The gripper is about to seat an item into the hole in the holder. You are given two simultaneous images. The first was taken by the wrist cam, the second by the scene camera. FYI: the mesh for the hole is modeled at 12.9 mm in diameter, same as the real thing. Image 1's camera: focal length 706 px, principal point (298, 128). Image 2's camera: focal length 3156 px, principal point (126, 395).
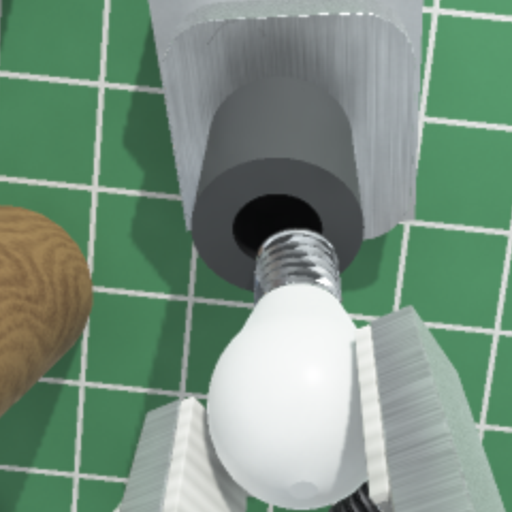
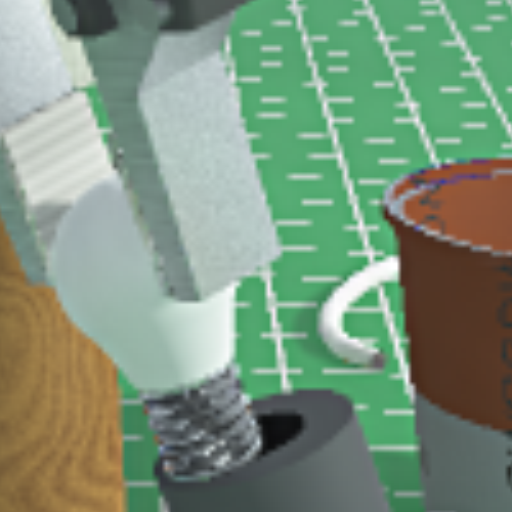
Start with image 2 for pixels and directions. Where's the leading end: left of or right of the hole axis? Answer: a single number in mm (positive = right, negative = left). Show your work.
Leading end at (215, 459), hole at (253, 438)
Gap along the axis ≈ 0.3 mm
Pushed straight in, it lands at (215, 461)
Its miss has a component of 43.0 px left
Scale that way ≈ 8.63 px/mm
Offset = 43.0 / 8.63 = 5.0 mm
Answer: -5.0

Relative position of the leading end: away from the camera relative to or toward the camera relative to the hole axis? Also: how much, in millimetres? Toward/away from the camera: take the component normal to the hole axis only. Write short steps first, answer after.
Image 2: leading end at (215, 459), hole at (253, 438)
Image 1: leading end at (296, 259), hole at (277, 230)
Let g be the gap along the axis, d the offset away from image 2's camera, and s the offset to the right in image 2
s ≈ -5.0 mm
In image 2 it looks -0.8 mm out along the axis: 0.93 g + 0.36 d = -0.8
In image 1 it looks 2.9 mm across the axis (right is positive): -1.0 d - 0.02 s = 2.9
Solving: g = 0.2 mm, d = -2.8 mm
Answer: 2.8 mm toward
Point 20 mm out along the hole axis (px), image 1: (273, 337)
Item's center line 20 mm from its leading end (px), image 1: (299, 367)
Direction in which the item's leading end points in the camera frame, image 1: [-0.02, -0.49, 0.87]
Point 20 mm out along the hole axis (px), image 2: (197, 284)
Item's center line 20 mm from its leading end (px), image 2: (160, 304)
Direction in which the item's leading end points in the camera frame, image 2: [0.32, 0.88, 0.35]
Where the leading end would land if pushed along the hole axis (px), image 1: (296, 257)

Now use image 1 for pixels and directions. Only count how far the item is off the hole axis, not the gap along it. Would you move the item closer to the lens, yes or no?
Yes
